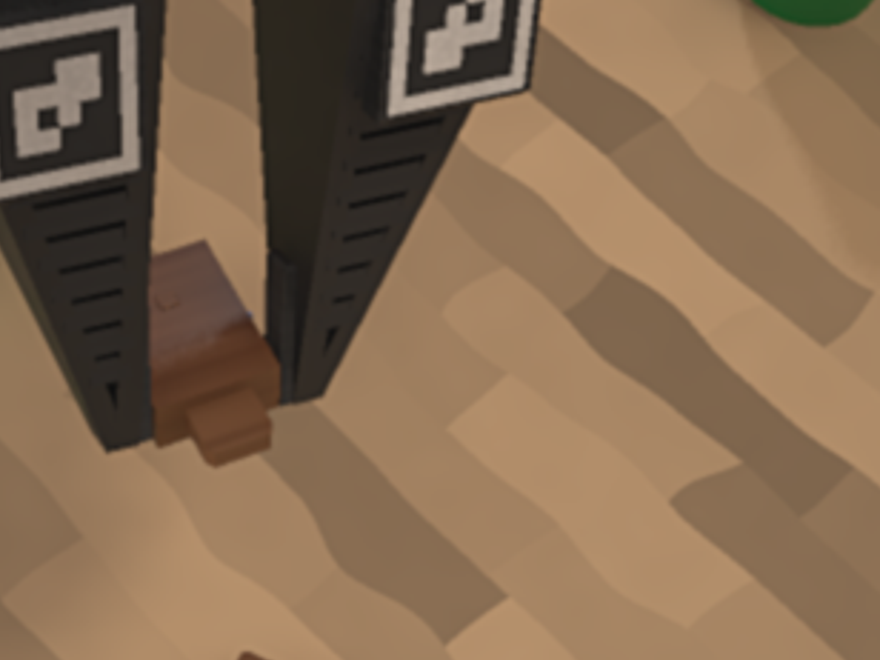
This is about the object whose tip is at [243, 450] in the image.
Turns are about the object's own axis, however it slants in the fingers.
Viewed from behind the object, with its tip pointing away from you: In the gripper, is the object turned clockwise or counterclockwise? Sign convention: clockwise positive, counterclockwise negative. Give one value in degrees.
7

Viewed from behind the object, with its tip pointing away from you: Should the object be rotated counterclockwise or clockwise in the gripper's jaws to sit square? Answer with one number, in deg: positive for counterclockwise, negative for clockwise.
7
